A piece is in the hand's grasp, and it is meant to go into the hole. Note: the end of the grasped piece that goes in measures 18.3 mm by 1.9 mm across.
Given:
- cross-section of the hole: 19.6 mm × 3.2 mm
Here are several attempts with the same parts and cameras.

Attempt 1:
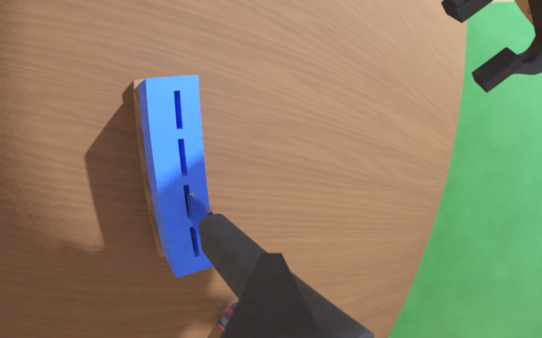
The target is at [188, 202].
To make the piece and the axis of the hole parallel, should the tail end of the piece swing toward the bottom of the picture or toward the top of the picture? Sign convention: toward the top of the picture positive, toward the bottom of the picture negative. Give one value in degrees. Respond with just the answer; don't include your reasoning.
-1

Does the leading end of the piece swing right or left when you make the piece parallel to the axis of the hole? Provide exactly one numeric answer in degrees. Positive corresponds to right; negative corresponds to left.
-2

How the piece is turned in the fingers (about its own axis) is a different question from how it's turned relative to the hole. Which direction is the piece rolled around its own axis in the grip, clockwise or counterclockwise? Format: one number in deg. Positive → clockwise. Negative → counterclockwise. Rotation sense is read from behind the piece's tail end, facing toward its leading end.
0

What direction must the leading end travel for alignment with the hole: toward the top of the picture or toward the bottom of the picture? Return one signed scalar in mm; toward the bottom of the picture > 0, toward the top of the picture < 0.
-1.7
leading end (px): [188, 205]
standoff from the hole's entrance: 0.3 mm

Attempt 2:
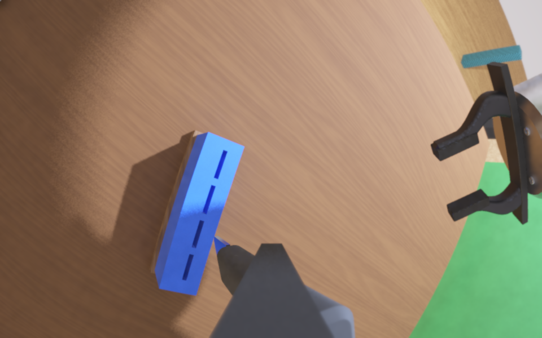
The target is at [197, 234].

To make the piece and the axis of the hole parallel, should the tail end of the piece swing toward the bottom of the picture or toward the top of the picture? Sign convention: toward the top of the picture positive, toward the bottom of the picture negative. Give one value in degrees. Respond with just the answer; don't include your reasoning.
-9

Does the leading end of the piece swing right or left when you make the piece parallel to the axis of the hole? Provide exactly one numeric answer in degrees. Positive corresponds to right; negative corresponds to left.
-6

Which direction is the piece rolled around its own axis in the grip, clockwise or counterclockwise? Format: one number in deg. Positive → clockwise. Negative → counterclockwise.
-2

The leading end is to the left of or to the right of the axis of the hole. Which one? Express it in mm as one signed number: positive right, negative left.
3.7

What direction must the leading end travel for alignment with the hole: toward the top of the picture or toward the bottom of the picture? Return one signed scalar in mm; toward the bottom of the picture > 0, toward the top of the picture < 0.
-1.1
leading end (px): [216, 249]
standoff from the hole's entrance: 30.3 mm

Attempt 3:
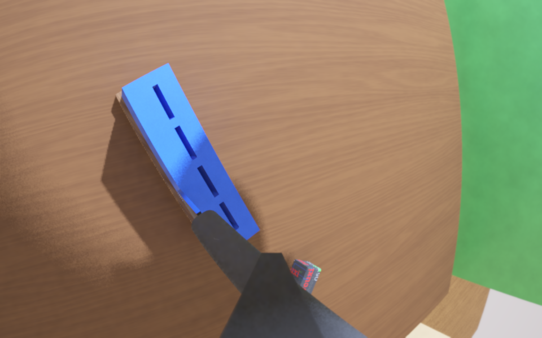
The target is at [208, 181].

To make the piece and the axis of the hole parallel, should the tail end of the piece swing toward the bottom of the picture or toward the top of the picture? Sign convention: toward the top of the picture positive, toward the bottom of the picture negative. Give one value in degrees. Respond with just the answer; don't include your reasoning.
6

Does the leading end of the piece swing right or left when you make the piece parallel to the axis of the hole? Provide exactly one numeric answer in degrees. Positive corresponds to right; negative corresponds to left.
2

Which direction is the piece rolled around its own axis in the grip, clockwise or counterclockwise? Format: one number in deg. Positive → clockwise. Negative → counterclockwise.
-24

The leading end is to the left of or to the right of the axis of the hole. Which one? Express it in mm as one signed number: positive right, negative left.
-14.8

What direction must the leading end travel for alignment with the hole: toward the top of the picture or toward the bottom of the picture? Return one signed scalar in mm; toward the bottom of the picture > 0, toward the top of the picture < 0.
-8.2
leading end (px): [183, 199]
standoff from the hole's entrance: 1.2 mm

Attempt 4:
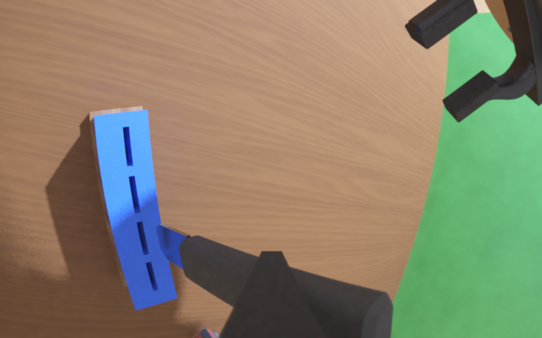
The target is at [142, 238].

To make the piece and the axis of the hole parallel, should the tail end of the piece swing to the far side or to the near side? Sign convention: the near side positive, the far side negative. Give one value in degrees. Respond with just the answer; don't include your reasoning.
-6

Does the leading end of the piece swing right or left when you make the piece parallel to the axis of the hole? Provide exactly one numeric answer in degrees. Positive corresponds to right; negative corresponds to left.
11

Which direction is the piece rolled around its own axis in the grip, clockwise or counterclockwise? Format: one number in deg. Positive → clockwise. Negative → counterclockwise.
1

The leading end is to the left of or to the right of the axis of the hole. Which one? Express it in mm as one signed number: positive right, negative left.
7.8
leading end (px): [158, 238]
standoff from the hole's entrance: 4.7 mm

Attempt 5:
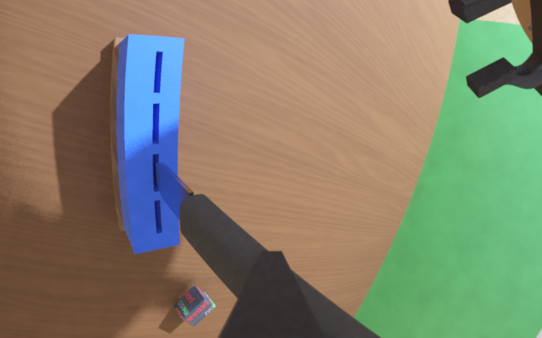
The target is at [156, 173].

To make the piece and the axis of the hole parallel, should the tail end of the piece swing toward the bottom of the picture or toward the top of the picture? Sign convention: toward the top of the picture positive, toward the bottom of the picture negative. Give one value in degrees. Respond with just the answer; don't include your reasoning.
6

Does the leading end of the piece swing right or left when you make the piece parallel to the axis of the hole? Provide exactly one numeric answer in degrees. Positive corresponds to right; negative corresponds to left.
4

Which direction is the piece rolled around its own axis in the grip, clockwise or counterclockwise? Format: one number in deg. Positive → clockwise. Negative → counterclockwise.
-1

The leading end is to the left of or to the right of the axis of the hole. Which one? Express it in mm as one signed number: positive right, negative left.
0.1
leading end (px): [157, 174]
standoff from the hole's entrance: 1.5 mm

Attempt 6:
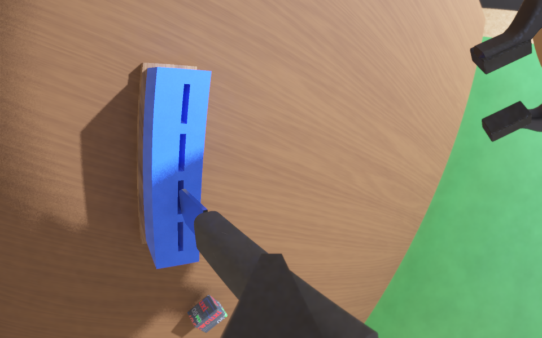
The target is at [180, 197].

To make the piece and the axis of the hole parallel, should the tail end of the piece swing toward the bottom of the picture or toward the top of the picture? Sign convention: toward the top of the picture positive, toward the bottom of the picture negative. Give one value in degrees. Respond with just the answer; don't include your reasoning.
-6

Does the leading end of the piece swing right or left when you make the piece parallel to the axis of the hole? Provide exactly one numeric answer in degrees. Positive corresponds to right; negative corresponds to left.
1

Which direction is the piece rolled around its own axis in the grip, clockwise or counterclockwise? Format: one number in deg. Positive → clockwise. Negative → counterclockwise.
0

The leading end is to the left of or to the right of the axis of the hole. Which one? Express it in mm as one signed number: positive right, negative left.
-0.4

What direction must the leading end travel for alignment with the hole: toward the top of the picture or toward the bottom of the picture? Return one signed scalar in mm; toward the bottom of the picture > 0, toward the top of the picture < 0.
-1.7
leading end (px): [180, 201]
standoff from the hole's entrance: 0.8 mm
